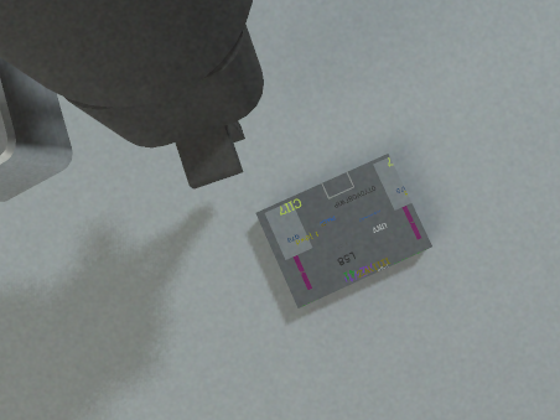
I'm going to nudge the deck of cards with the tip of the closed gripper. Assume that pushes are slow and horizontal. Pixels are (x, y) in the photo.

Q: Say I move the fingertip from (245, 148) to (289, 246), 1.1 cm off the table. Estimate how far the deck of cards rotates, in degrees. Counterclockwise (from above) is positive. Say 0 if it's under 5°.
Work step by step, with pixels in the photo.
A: In the photo, it goes mostly down.
The center of mass is at (343, 231).
The push's line passes left of the center of mass.
Pushing down, left of the center of mass, turns it counterclockwise.
Answer: 26
